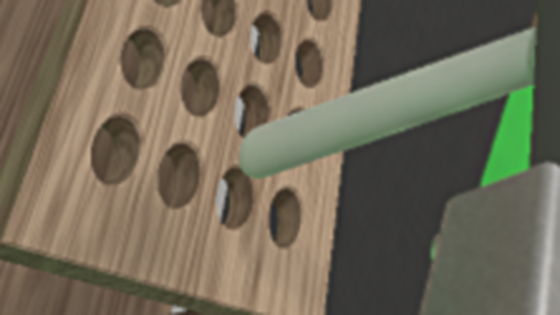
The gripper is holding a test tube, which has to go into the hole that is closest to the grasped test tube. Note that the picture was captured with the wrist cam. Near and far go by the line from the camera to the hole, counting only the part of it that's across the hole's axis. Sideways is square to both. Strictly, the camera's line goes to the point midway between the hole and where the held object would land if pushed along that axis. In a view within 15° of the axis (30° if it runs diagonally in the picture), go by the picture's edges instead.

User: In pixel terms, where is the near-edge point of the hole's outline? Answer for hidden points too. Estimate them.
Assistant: x=159, y=181
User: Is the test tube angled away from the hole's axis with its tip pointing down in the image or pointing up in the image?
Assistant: down
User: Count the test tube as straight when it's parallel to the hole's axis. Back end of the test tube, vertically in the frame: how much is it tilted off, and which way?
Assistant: 3°, up
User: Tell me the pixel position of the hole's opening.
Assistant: x=181, y=175
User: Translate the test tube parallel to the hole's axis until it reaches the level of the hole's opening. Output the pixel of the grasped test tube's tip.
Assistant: x=175, y=177
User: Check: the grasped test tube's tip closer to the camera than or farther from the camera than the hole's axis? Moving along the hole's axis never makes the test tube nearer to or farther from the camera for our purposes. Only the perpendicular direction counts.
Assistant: closer
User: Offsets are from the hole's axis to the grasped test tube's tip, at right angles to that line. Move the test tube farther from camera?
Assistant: Yes
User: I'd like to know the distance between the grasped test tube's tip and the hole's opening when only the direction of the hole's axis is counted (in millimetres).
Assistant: 16
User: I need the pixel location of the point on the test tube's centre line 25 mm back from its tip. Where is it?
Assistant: x=362, y=116
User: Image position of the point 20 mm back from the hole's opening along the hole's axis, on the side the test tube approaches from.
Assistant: x=270, y=149
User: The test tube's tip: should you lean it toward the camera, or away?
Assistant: away
